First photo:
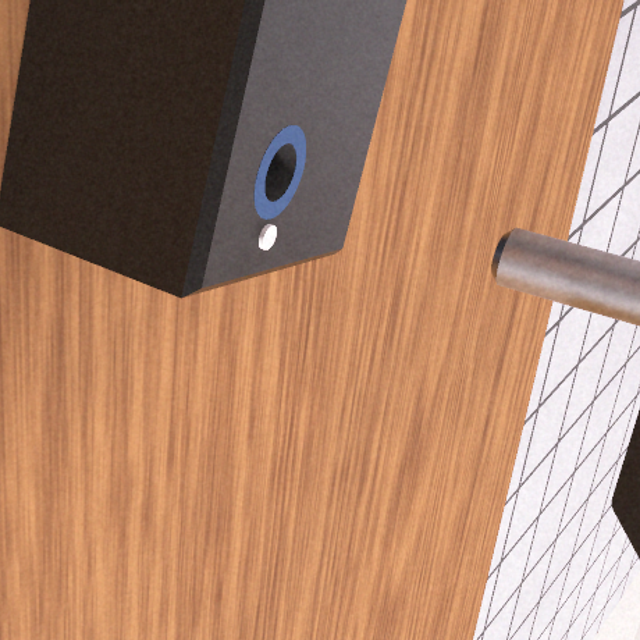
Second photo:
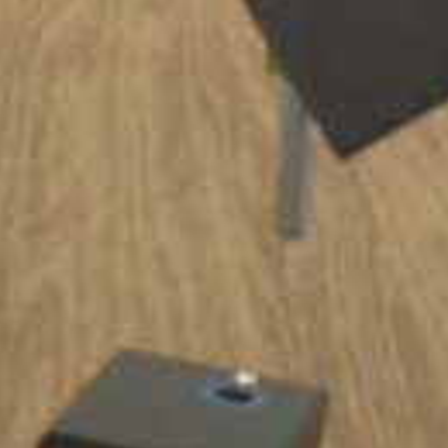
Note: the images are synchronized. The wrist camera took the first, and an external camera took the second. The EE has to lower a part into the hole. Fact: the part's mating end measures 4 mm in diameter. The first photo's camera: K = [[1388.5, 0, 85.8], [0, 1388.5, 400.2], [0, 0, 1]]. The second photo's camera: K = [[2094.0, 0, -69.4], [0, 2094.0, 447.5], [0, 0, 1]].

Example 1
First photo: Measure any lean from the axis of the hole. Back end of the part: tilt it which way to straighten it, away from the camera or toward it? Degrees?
Toward the camera, 5°
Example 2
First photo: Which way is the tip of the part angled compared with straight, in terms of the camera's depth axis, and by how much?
Toward the camera, 5°
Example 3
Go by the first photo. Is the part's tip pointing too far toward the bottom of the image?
Yes
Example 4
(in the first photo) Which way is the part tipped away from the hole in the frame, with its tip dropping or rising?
dropping
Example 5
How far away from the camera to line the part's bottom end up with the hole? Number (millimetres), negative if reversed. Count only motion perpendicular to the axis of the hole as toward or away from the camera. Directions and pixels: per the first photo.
+3.6
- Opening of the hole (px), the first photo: (280, 172)
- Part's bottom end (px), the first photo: (498, 254)
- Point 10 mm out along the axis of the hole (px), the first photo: (398, 211)
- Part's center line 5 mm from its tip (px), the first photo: (572, 274)
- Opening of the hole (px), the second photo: (234, 395)
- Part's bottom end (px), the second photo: (292, 237)
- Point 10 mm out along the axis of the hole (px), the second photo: (247, 310)
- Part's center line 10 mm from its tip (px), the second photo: (296, 145)
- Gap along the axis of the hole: 19.1 mm
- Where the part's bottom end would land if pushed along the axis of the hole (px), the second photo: (266, 402)
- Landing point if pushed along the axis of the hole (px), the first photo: (257, 174)
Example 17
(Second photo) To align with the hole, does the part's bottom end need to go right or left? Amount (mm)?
Left, 3.5 mm
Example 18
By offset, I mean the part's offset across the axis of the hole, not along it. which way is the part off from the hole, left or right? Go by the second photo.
right
